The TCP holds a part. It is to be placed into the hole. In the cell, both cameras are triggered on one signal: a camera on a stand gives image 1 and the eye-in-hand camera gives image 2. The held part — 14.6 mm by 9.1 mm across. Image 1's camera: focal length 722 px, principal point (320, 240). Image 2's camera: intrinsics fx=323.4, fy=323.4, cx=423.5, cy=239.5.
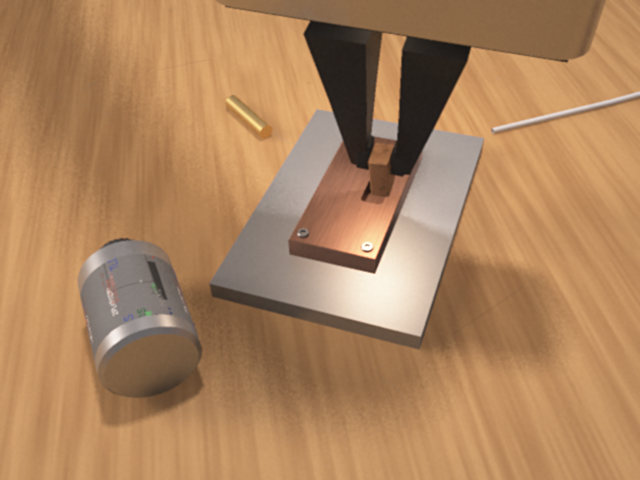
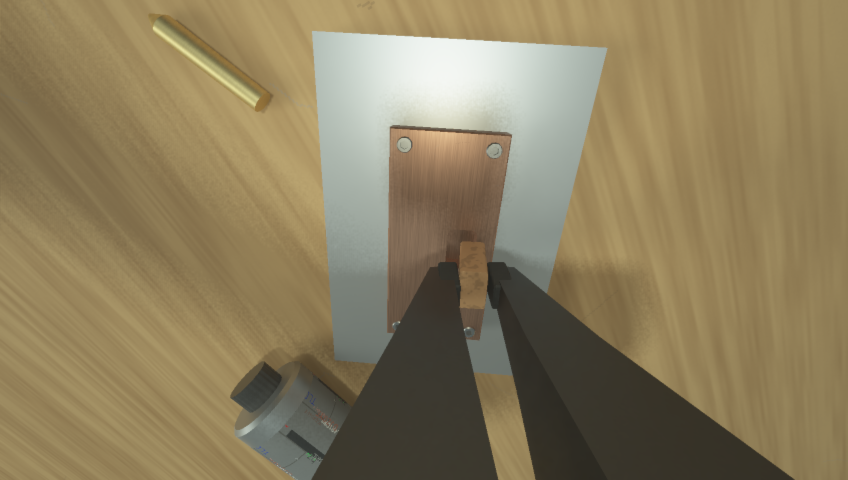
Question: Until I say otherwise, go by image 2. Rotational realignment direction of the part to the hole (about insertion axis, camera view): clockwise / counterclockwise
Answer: clockwise
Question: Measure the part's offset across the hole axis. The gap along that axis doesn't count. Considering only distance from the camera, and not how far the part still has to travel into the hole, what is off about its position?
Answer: It is too far from the camera
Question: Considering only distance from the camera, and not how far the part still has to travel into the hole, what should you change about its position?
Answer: Move it closer to the camera
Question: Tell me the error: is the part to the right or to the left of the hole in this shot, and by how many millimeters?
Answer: To the right, 3.6 millimeters
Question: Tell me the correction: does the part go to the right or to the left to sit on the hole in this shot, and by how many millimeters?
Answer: To the left, 3.6 millimeters
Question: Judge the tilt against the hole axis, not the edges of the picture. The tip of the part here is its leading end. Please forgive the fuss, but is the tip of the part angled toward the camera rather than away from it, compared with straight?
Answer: Yes
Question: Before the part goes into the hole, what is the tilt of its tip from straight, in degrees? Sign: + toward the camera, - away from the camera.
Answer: +3°
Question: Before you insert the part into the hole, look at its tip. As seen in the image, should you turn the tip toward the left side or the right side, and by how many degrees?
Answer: The left side, 4 degrees
